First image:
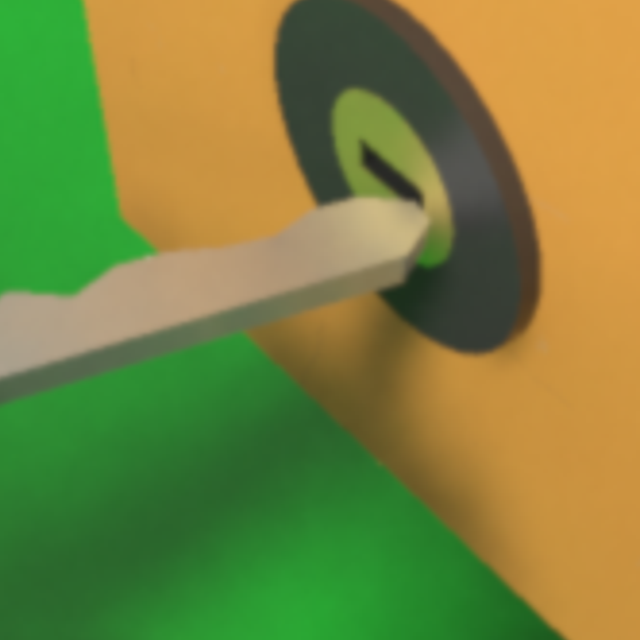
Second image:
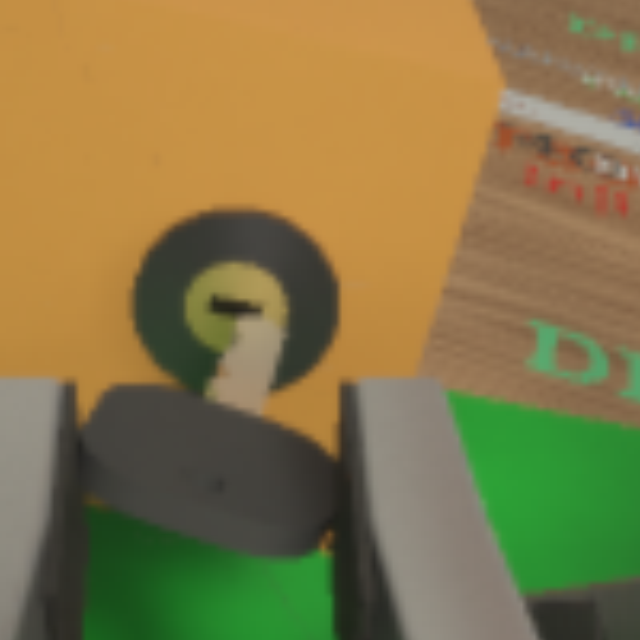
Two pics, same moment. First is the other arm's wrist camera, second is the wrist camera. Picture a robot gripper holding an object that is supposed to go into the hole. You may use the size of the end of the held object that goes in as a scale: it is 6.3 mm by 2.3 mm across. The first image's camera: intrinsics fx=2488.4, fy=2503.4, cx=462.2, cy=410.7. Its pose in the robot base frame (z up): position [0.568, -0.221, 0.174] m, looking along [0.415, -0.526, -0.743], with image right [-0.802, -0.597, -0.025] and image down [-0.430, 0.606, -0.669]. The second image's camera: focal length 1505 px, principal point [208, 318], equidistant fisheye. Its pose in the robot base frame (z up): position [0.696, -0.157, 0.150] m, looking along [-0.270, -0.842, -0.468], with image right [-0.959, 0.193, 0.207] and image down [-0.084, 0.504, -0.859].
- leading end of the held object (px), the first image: [419, 224]
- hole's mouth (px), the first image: [392, 178]
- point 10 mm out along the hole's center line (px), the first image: [264, 250]
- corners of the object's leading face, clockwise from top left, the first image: [414, 201], [430, 220], [424, 247], [409, 228]
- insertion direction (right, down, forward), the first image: [0.78, -0.48, 0.41]
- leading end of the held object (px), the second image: [260, 325]
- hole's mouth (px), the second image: [235, 309]
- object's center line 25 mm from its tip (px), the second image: [235, 393]
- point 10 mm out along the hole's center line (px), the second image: [232, 349]
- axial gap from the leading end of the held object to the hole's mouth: 0.5 mm
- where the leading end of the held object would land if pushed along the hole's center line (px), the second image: [260, 324]
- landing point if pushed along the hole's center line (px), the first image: [425, 221]
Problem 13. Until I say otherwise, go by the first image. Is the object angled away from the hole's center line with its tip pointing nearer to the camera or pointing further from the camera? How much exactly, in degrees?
3° further
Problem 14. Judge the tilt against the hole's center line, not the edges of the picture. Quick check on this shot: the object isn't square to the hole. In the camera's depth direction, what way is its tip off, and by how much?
Away from the camera, 3°
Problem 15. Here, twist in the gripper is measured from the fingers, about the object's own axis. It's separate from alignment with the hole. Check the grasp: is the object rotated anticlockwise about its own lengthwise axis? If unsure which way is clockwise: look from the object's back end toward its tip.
no
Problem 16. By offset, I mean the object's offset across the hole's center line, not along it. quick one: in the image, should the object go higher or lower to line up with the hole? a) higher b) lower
a
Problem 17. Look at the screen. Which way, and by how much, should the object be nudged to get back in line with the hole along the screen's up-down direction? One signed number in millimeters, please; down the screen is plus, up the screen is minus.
-3.4 mm
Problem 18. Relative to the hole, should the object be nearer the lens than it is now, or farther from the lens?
Farther
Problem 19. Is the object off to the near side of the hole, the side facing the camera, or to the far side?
near
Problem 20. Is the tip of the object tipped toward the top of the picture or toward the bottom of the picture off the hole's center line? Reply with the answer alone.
down
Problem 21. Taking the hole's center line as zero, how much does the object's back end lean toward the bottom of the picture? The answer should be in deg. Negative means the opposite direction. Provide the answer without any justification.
-12
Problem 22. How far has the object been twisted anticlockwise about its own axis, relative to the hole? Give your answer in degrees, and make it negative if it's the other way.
-4
